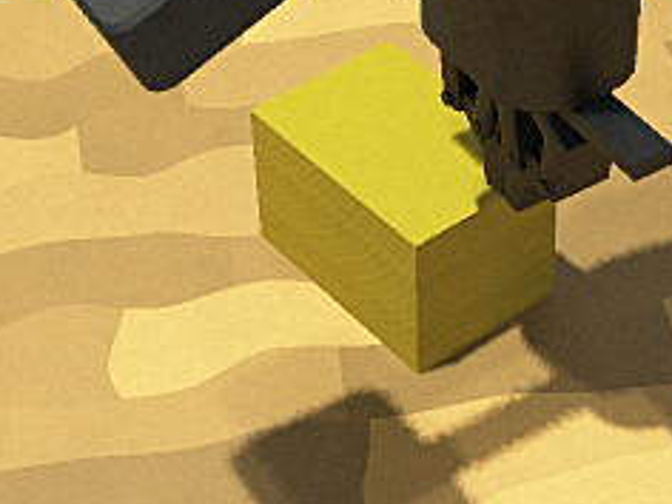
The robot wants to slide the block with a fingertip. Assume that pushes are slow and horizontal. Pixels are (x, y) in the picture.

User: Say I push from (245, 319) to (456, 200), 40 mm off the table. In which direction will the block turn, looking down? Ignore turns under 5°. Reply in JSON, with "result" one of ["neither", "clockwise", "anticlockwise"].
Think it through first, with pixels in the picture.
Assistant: In the picture, it goes mostly right.
The center of mass is at (402, 201). Projected to the push's height, it's at (402, 168).
The push's line passes below the center of mass.
Pushing right, below the center of mass, turns it counterclockwise.
Answer: {"result": "anticlockwise"}
